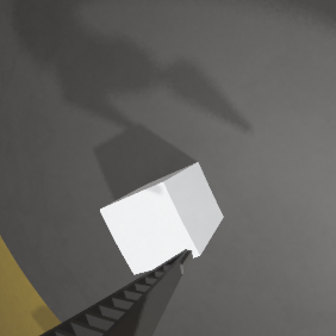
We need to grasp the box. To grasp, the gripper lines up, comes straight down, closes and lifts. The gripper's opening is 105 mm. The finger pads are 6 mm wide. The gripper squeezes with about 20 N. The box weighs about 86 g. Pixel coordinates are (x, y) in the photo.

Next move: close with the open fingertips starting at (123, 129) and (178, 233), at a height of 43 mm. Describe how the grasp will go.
A finger hits the box on the way in.
